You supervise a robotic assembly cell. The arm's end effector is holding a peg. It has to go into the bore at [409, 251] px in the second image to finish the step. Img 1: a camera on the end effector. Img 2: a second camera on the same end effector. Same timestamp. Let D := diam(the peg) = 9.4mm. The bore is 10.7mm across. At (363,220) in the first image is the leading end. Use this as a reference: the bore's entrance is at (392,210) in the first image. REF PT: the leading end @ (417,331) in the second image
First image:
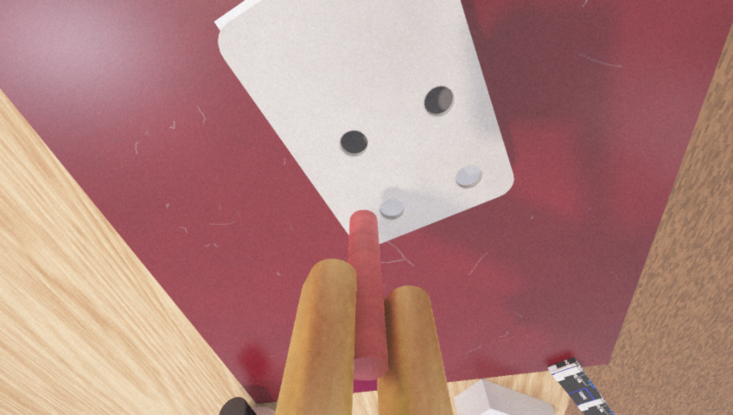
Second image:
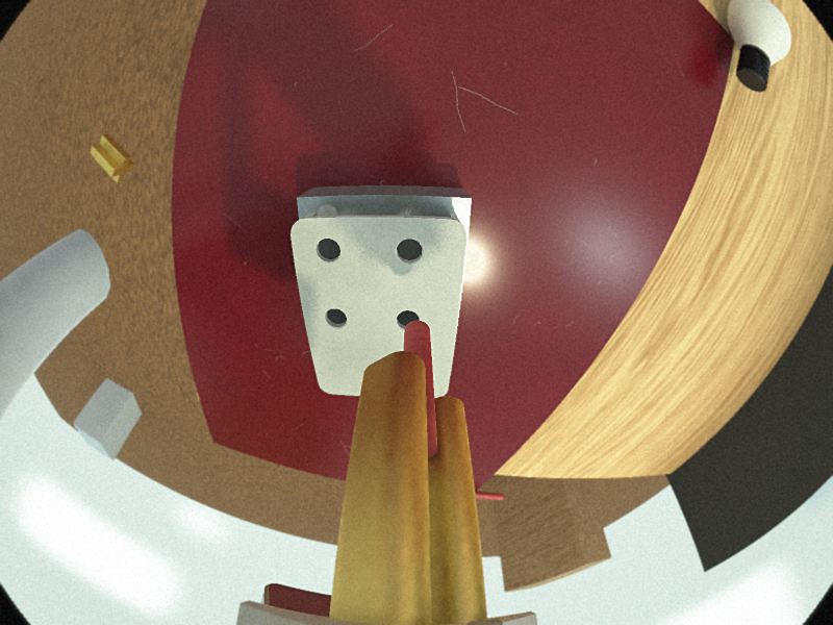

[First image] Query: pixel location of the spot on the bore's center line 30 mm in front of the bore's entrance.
(398,258)
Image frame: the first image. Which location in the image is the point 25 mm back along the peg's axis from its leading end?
(364,277)
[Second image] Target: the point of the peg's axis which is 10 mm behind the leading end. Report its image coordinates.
(417,348)
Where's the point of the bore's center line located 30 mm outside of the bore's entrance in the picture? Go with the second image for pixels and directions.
(407,285)
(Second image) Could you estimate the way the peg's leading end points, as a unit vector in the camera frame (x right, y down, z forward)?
[0.00, -0.51, 0.86]
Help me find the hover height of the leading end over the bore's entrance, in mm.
28
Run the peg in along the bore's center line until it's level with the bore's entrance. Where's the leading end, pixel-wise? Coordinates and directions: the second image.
(417,293)
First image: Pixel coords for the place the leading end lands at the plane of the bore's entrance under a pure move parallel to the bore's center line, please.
(363,178)
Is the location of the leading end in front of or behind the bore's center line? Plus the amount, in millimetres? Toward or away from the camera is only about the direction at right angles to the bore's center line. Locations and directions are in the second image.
20 mm behind
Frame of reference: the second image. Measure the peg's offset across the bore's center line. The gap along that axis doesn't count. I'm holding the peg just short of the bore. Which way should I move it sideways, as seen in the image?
Left.
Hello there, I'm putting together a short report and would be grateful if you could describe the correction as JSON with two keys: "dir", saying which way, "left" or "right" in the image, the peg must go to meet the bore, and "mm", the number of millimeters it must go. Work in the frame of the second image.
{"dir": "left", "mm": 4}
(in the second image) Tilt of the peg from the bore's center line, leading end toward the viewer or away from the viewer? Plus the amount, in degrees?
2° away
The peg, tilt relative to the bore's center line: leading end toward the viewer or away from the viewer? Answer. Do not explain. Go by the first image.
toward
